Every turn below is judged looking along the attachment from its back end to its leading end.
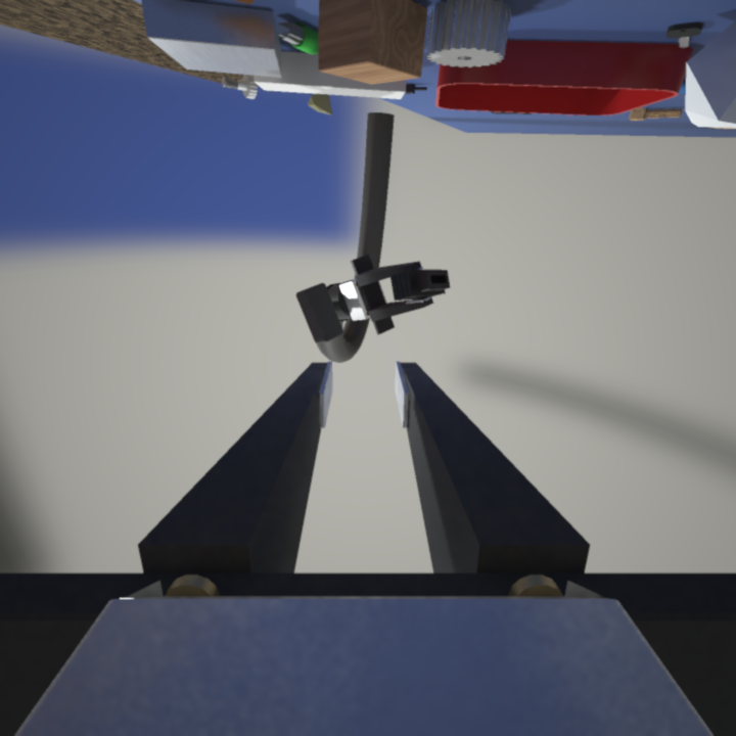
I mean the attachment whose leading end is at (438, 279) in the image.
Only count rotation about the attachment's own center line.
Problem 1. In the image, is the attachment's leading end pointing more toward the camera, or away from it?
toward

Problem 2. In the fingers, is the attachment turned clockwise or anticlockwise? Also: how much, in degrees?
anticlockwise, 15 degrees
